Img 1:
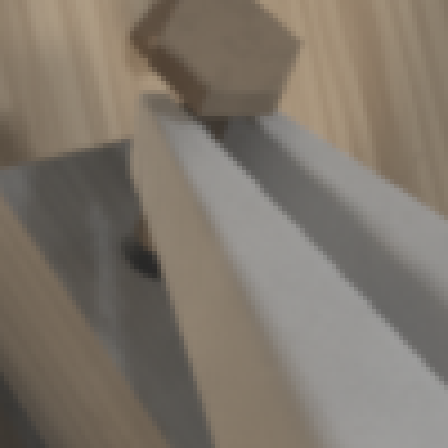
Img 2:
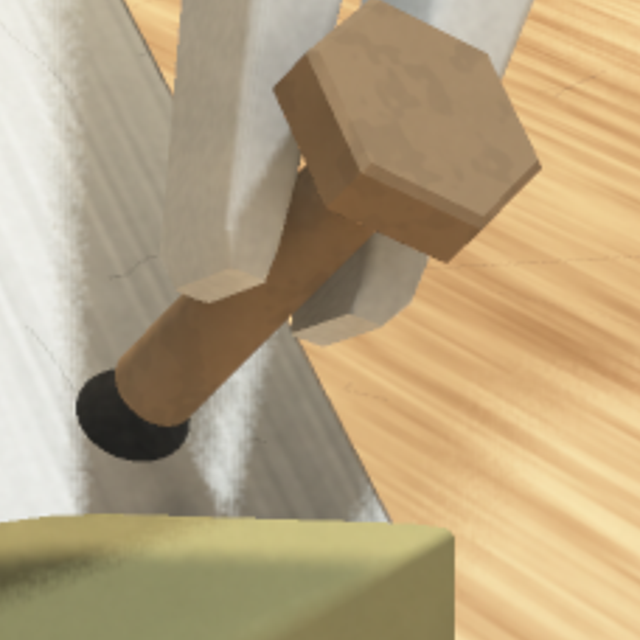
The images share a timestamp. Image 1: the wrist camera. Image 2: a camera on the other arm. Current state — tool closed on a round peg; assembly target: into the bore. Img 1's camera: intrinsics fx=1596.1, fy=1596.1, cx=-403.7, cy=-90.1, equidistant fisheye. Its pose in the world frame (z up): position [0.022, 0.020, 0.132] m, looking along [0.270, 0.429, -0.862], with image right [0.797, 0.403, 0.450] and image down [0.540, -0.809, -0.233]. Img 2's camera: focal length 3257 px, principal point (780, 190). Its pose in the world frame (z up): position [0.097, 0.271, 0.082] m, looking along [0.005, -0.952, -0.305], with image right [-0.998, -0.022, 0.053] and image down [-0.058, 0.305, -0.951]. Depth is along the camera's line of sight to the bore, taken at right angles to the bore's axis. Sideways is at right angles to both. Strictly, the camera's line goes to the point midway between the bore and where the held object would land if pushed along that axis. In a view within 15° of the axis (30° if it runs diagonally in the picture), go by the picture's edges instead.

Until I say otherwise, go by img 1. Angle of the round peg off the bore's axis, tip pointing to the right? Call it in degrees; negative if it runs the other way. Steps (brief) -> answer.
Tip at (158, 233)
20 mm back along its center line: (206, 108)
If it were straight, that would be at (253, 113)
The difference has a component of 40.4 px to the left
At about 9.59 px/mm, that's 40.4 / 9.59 = 4.2 mm
Its tail end leans asin(4.2 / 20) = 12° that way, so its tip points to the right
Answer: 12

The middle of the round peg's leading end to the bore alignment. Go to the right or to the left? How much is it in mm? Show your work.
Tip at (158, 233), bore at (148, 253)
Gap along the axis ≈ 3.3 mm
Pushed straight in, it lands at (143, 251)
Its miss has a component of 4.9 px to the left
Scale that way ≈ 8.77 px/mm
Offset = 4.9 / 8.77 = 0.6 mm
Answer: 0.6 mm right
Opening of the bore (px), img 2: (133, 414)
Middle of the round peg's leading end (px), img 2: (154, 387)
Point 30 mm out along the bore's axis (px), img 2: (265, 92)
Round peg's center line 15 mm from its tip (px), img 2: (287, 253)
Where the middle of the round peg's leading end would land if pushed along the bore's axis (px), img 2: (141, 419)

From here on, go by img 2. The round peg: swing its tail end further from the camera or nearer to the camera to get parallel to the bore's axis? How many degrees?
4° nearer

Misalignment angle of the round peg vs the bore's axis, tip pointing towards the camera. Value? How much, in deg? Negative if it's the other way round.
4

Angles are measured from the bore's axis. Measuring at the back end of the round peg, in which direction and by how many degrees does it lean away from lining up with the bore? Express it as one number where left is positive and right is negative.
-16°

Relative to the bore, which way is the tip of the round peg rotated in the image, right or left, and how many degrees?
Left, 16 degrees
